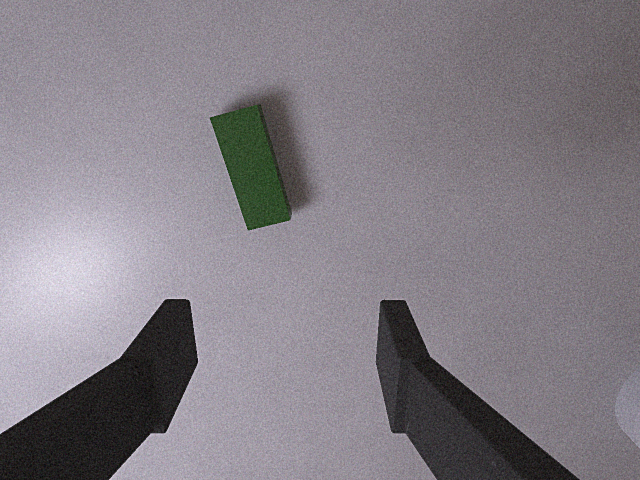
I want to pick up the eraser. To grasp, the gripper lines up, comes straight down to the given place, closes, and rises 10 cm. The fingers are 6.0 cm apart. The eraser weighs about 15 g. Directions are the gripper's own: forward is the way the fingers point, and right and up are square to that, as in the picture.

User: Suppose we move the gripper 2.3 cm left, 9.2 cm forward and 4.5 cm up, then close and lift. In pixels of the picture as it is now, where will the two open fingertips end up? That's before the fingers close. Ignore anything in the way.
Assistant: (195, 155) and (310, 156)

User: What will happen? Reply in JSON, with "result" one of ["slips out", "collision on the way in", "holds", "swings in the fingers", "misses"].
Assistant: {"result": "holds"}
